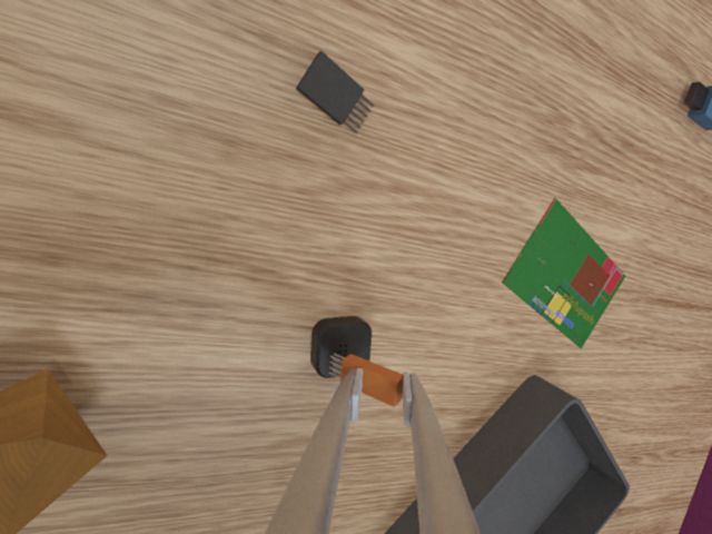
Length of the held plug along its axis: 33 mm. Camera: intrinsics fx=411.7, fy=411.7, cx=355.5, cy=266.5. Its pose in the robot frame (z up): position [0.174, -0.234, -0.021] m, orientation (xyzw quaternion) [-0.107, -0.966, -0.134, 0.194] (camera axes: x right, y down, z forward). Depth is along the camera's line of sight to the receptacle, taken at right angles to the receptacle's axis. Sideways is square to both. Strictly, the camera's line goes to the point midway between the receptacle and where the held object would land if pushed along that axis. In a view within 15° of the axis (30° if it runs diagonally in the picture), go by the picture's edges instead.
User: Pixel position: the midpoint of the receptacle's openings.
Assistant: (342, 354)
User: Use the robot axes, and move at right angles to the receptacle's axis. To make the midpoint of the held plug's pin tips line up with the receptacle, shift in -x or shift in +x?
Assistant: -x
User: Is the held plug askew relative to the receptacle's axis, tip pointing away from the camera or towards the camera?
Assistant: Towards
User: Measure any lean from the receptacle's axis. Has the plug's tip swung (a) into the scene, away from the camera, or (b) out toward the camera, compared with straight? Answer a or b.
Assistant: b
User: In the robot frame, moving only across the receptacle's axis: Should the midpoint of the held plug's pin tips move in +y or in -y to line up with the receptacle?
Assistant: -y
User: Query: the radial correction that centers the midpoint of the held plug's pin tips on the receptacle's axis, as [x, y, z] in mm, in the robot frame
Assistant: [-5.9, -1.4, 0.0]
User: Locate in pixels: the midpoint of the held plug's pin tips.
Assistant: (331, 363)
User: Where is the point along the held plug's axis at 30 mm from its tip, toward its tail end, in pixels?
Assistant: (393, 388)
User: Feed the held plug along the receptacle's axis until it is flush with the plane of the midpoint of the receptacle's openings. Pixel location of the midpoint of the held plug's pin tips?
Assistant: (330, 361)
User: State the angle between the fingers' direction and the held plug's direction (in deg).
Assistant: 62°
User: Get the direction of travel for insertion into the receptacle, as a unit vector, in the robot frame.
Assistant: [0.00, 0.00, -1.00]
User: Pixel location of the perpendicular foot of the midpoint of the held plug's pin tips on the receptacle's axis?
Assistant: (344, 355)
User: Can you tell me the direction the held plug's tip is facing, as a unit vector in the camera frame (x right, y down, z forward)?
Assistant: [-0.83, -0.21, 0.51]
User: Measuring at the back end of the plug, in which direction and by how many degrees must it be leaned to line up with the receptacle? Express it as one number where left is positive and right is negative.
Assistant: +23°
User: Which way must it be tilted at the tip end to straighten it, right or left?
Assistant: right
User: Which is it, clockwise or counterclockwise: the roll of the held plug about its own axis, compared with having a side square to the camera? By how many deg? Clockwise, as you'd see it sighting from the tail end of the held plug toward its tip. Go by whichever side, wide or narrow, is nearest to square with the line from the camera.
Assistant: Counterclockwise, 33°
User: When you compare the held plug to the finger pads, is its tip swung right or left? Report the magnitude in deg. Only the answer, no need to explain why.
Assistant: Left, 62°
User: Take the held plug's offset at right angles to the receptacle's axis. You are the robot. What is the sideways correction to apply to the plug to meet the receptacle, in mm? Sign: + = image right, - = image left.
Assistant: +5.9 mm
